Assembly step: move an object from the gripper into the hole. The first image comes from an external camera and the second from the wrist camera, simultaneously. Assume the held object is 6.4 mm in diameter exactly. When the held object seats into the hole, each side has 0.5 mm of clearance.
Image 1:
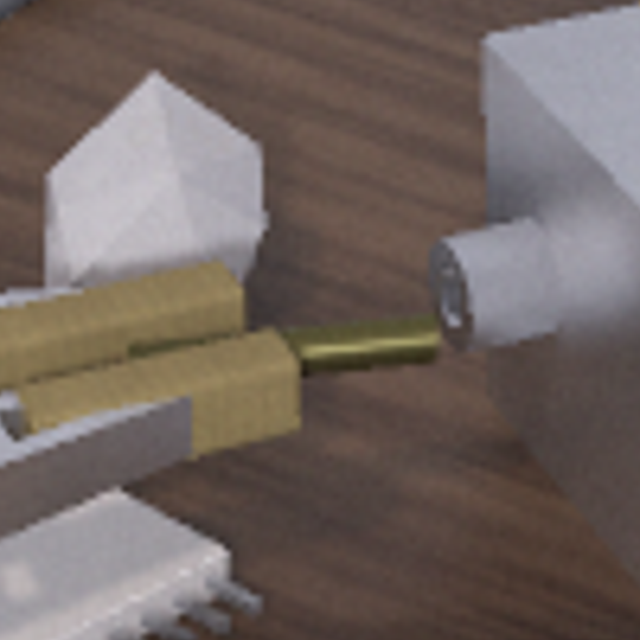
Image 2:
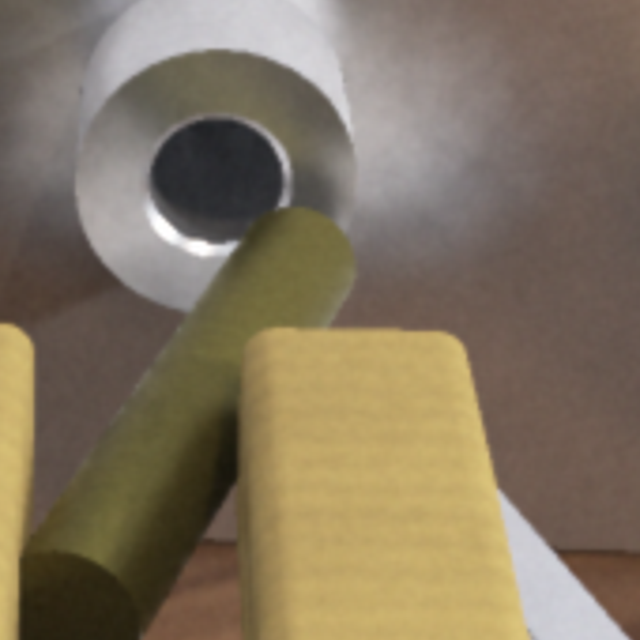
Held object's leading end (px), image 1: x=437, y=337
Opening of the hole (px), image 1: x=450, y=296
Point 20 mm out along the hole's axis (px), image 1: x=300, y=331
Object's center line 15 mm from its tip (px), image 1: x=317, y=350
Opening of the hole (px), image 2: x=216, y=184
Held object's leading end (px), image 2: x=297, y=262
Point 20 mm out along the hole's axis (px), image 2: x=223, y=340
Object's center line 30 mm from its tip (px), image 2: x=125, y=527
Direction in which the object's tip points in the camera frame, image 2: [0.32, -0.47, 0.82]
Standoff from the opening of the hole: 3.5 mm
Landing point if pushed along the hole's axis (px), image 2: x=294, y=237
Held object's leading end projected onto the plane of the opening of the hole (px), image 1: x=463, y=331
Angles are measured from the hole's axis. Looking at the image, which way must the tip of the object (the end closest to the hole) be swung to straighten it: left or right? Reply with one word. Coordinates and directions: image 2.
left
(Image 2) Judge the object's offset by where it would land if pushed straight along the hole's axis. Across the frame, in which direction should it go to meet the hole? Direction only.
left
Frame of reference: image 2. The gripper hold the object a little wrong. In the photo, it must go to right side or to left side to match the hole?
Left side
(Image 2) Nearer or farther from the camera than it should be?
farther
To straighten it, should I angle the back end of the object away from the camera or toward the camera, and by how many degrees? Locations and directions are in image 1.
Toward the camera, 15 degrees
